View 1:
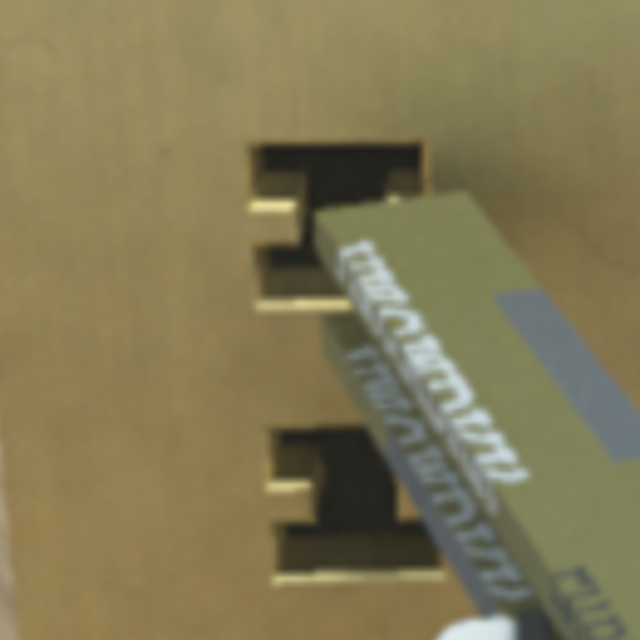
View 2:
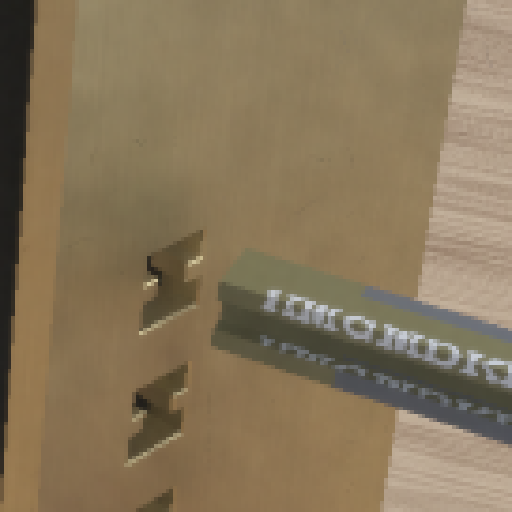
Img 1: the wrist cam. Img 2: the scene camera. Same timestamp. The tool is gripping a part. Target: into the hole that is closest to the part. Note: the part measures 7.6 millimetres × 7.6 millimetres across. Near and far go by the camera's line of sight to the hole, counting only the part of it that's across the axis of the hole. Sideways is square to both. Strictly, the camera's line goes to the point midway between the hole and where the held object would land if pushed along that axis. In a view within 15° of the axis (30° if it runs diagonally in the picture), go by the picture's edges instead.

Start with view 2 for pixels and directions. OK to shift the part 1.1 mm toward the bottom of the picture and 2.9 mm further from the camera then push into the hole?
No. That move goes the wrong way. Tilt the part's rear end 10° toward the bottom of the picture and 16° nearer to the camera, pivoting on its leading end. Move the part 1.1 mm toward the bottom of the picture and 2.9 mm nearer to the camera. Then guide it straight in.
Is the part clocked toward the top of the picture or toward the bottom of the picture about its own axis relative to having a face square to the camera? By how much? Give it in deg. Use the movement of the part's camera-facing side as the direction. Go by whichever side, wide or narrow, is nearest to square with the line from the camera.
down, 32°
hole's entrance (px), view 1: (340, 224)
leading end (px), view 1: (394, 271)
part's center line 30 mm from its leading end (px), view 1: (577, 538)
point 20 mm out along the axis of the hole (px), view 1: (299, 383)
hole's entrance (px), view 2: (173, 281)
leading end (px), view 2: (228, 296)
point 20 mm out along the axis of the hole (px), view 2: (335, 366)
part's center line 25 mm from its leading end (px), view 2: (474, 375)
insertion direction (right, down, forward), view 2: [-0.70, -0.33, 0.63]
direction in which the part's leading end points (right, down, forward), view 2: [-0.89, -0.25, 0.38]
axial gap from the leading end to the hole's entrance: 4.7 mm
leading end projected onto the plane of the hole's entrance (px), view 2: (192, 278)
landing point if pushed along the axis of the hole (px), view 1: (401, 237)
